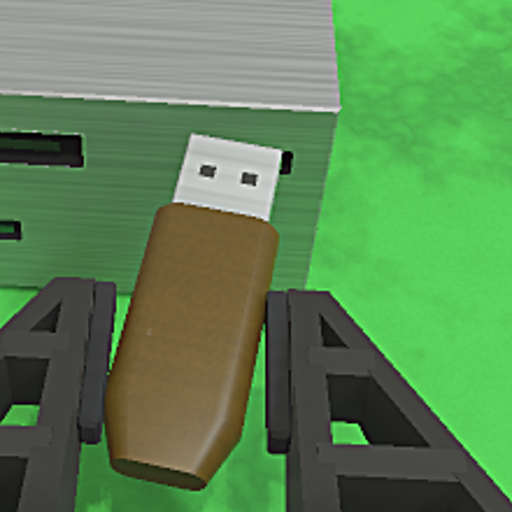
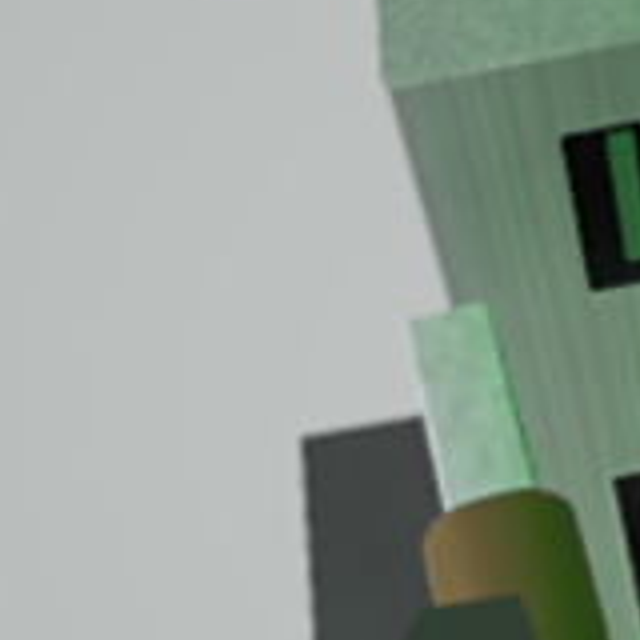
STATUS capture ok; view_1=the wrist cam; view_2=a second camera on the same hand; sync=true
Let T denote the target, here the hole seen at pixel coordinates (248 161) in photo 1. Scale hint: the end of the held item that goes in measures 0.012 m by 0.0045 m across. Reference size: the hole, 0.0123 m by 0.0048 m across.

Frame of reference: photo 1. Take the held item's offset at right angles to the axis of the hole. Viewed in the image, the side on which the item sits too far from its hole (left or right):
Left

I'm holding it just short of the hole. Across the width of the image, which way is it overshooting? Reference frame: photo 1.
To the left.

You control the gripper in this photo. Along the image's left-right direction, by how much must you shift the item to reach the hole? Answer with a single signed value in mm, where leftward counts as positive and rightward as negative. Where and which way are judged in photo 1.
-2 mm

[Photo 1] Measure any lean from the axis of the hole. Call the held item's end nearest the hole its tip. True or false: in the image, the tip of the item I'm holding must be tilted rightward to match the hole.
False

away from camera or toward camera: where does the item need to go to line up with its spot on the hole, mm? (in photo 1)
away from camera, 10 mm

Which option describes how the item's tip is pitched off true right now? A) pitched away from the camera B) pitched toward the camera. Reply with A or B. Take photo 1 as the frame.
B

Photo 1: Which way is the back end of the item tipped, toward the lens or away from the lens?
Away from the lens
